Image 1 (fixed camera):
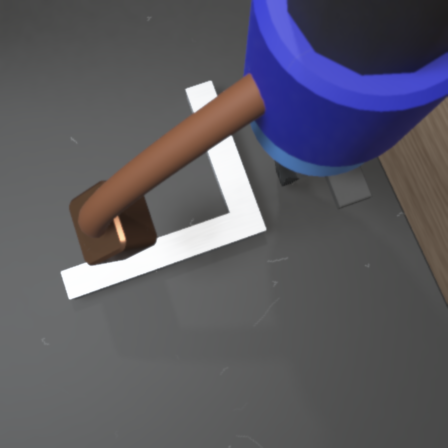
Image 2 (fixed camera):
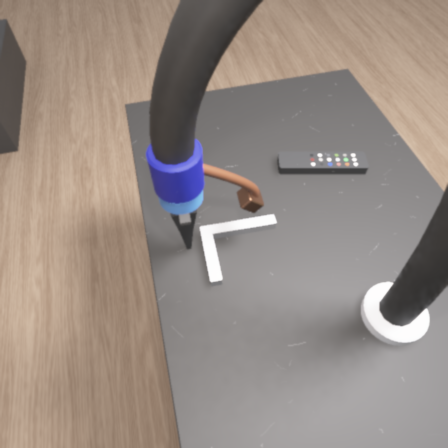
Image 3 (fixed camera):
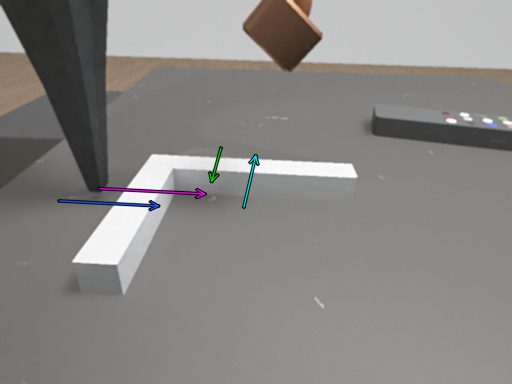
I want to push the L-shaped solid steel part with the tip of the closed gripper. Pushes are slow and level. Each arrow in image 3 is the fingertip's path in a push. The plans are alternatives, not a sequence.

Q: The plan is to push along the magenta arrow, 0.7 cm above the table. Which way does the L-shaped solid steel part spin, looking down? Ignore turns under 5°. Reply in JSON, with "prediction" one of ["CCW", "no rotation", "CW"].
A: {"prediction": "no rotation"}

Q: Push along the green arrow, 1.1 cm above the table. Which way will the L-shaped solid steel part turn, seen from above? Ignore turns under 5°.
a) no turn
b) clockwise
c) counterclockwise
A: a
